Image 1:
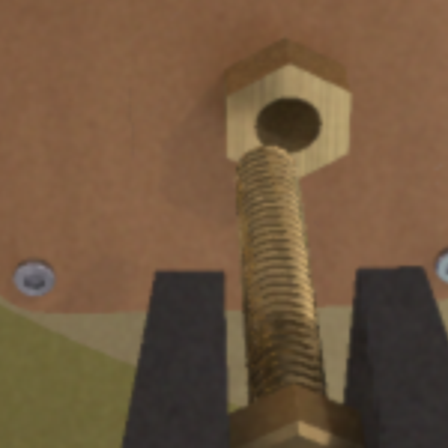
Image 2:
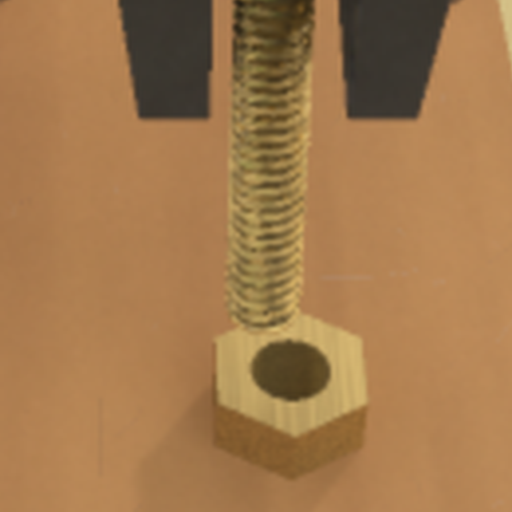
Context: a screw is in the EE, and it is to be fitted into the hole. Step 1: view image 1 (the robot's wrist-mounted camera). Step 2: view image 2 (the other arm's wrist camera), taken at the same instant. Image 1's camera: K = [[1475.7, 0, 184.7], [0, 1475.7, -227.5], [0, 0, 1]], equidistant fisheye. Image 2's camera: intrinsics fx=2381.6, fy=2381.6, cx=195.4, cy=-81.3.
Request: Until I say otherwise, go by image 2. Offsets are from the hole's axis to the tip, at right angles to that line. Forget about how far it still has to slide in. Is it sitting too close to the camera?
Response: Yes

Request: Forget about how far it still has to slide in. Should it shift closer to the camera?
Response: No

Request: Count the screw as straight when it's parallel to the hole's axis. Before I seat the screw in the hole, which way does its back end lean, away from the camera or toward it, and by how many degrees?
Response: Away from the camera, by 3 degrees.

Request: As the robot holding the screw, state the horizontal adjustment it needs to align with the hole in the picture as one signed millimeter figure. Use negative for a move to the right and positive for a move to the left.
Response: -2.6 mm

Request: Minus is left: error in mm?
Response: -2.6 mm

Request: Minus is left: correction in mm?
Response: 2.6 mm
